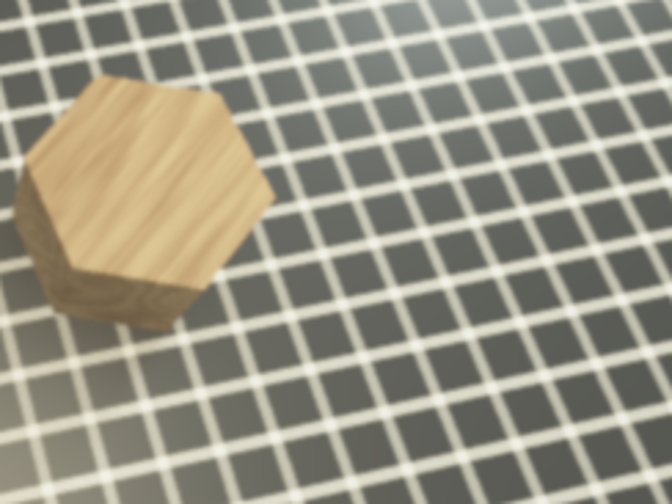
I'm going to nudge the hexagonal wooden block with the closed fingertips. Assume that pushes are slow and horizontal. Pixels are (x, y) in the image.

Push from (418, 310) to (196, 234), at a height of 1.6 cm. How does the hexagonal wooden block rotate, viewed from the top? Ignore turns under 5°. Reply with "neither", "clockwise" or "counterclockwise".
neither
